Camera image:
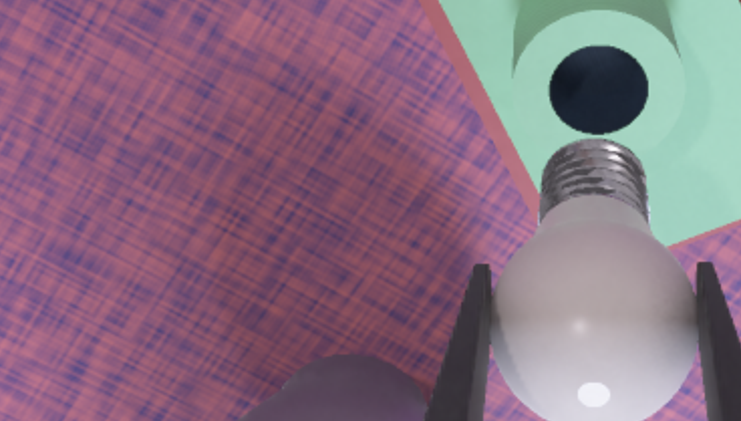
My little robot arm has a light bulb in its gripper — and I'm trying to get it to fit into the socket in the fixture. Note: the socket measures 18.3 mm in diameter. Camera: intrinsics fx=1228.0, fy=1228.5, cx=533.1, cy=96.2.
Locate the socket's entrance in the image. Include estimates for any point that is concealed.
(598,90)

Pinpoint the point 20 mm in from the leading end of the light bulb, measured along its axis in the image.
(593,256)

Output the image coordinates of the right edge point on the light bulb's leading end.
(642,177)

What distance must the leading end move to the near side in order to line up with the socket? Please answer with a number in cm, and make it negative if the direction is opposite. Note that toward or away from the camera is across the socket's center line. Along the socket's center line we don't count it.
-0.12

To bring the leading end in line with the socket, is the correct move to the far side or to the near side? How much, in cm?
0.12 cm to the far side

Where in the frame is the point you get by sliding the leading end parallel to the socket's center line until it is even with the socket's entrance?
(585,86)

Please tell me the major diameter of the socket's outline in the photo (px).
100

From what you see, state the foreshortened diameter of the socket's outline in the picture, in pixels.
89

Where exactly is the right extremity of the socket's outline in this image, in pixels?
(648,85)

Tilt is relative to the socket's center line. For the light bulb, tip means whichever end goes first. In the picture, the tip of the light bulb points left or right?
right

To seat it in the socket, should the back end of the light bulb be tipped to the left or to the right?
right

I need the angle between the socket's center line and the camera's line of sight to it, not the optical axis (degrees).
26

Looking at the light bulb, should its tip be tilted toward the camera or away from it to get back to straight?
away

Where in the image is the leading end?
(593,181)

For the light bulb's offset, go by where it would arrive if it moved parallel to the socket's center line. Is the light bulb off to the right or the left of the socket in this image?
The left

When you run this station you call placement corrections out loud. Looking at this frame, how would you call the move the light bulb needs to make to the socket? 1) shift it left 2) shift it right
2

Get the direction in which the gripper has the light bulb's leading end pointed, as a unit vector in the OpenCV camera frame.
[0.04, -0.48, 0.88]
